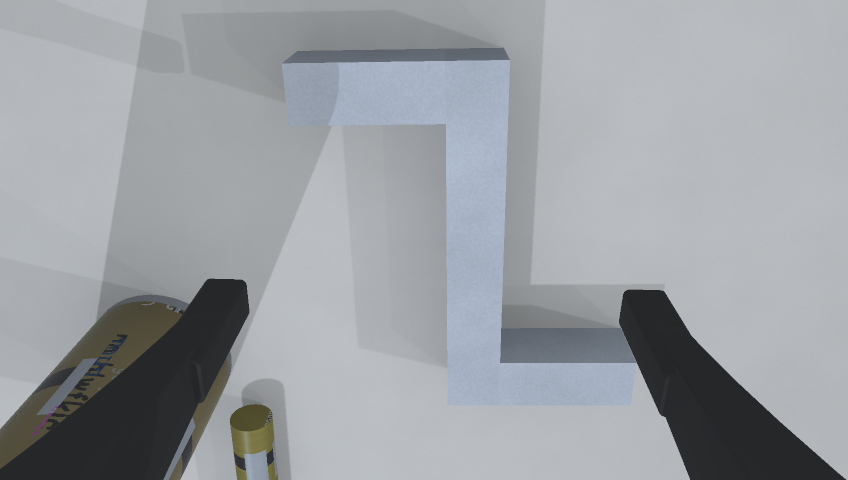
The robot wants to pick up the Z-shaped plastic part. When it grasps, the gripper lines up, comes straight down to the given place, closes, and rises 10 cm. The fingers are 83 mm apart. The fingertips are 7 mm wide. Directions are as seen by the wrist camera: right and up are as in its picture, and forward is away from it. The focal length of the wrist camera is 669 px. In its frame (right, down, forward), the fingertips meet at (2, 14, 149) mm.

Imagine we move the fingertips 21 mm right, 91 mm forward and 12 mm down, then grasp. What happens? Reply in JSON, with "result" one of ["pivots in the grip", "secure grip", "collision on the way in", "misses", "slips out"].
{"result": "secure grip"}

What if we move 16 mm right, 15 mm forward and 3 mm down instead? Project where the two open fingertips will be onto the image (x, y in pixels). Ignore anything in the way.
(328, 305) and (666, 314)

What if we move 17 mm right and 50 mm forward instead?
(347, 283) and (627, 290)
